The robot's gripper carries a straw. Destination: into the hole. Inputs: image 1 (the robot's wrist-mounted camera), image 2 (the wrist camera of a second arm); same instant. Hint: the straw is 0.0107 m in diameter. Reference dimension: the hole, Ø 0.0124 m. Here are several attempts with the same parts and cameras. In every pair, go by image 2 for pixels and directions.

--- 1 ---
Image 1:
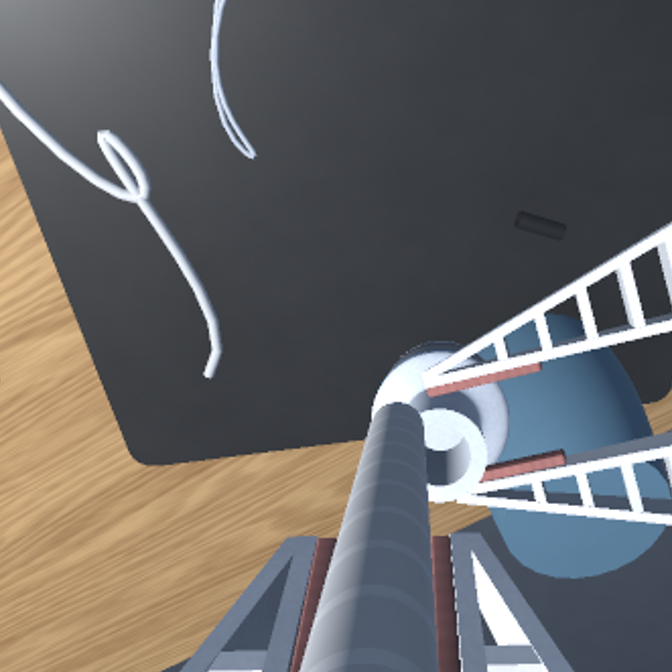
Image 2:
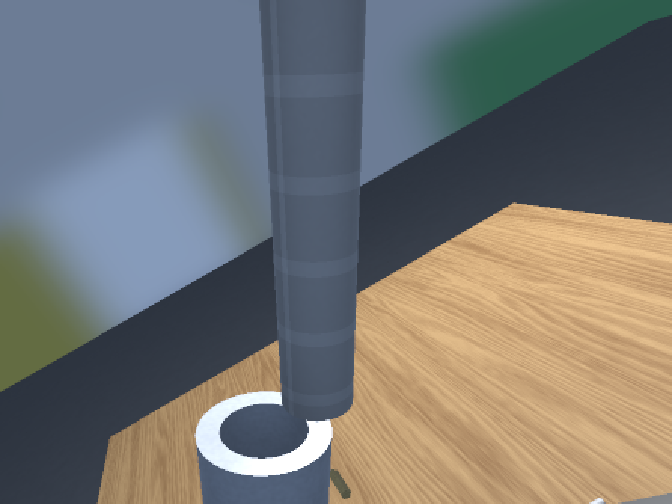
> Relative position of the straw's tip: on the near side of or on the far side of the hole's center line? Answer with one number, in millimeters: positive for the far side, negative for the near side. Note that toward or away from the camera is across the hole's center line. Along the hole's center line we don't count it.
6.8
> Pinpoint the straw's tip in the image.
[317, 399]
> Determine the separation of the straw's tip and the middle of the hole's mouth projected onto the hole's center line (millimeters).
0.4

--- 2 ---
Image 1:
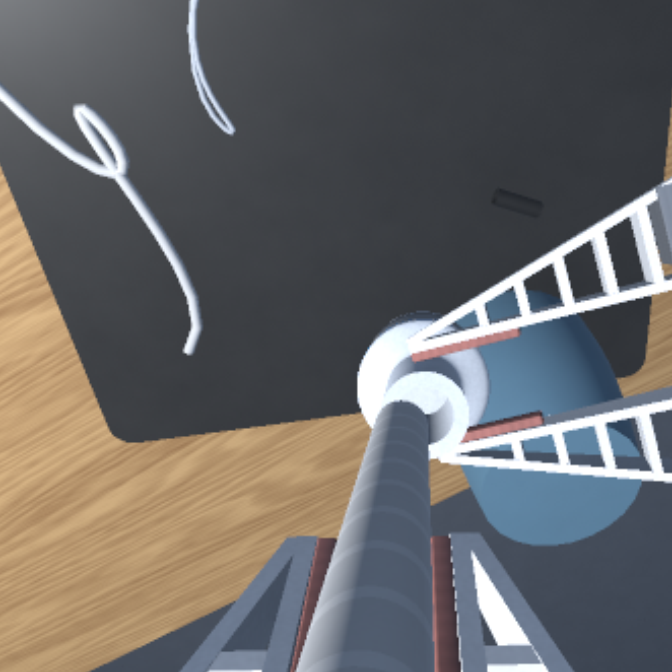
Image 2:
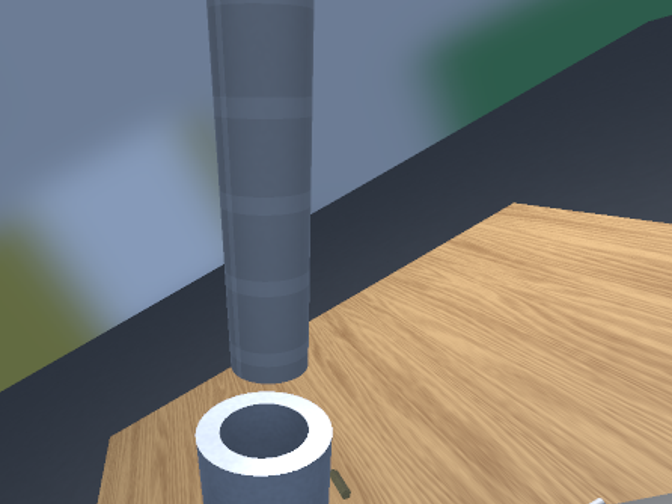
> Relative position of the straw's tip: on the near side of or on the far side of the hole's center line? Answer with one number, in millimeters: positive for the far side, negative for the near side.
4.6
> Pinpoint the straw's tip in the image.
[269, 363]
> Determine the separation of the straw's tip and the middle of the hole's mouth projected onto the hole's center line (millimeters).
7.7
